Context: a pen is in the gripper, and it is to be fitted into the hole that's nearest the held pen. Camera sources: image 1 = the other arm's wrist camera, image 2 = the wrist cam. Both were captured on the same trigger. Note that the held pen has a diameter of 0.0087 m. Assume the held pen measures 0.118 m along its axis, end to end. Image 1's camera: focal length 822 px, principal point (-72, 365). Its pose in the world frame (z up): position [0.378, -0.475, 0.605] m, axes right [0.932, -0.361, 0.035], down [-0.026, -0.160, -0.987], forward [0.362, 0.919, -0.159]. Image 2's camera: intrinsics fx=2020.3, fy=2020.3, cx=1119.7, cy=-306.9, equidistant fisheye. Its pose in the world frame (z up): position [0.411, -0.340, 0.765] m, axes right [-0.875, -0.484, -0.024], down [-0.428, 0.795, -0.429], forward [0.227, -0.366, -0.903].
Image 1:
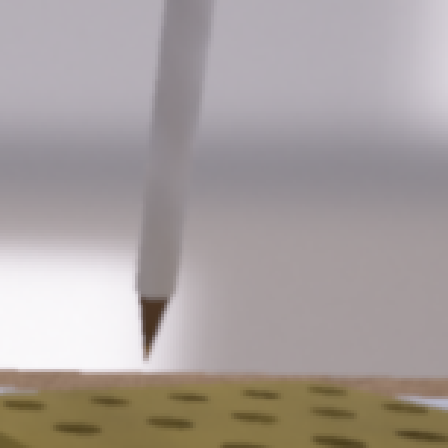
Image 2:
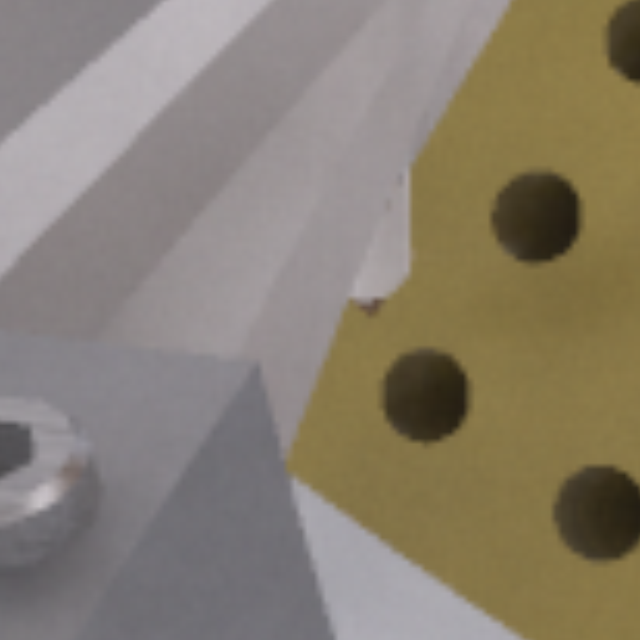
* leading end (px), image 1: (146, 360)
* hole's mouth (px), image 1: (109, 401)
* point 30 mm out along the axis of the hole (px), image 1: (119, 270)
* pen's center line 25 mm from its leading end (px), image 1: (158, 257)
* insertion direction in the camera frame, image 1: [-0.03, 0.99, 0.16]
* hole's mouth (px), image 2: (425, 395)
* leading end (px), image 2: (370, 313)
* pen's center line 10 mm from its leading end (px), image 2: (367, 281)
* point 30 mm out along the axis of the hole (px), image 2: (308, 357)
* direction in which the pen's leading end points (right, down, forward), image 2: [-0.30, 0.57, 0.77]
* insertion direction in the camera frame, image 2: [0.02, 0.43, 0.90]
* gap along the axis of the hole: 10.1 mm
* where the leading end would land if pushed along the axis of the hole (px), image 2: (406, 328)
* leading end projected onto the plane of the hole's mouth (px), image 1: (142, 404)

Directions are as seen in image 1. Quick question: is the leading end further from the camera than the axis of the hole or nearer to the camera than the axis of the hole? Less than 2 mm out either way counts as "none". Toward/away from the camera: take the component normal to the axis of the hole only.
none

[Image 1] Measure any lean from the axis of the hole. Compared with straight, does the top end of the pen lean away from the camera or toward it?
toward

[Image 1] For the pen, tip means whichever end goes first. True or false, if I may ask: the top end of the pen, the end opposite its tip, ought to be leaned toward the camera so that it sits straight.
False

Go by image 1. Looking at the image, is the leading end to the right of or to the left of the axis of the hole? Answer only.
right

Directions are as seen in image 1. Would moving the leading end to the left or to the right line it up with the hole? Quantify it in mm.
7.3 mm left

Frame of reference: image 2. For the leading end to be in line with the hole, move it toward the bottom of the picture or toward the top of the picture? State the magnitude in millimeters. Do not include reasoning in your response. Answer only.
5.9 mm down

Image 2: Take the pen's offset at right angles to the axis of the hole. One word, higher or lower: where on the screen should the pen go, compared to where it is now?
lower
